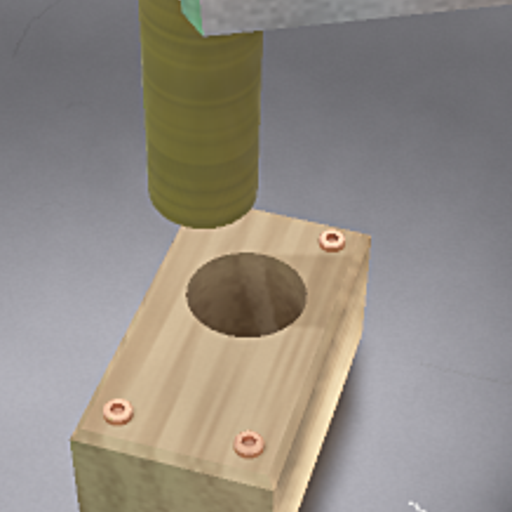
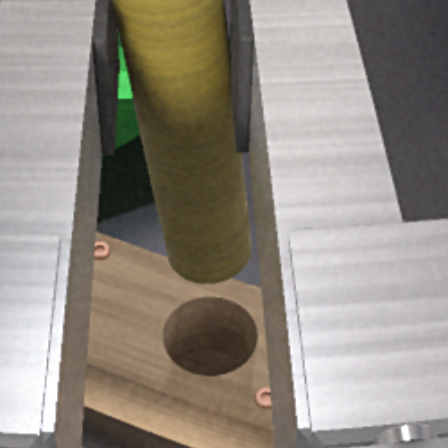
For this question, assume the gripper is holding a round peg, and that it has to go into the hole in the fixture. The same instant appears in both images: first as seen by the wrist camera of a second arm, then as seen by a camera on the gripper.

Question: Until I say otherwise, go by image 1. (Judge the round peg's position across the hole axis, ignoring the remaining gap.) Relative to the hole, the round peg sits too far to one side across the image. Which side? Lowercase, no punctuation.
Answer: left
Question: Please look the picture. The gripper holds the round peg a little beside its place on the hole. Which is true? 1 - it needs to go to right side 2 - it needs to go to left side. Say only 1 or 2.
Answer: 1
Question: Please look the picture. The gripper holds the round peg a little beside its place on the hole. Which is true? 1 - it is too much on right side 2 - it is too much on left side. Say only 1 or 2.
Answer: 2
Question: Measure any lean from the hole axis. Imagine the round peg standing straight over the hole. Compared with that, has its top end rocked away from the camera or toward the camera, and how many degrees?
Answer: Toward the camera, 6 degrees.
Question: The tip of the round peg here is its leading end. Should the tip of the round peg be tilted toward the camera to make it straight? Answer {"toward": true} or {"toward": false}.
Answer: {"toward": true}
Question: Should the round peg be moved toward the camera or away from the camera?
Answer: away from the camera
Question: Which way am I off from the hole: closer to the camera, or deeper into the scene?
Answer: Closer to the camera.
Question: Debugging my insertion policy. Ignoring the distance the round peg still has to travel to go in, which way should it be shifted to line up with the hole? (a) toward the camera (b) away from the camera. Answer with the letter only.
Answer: b
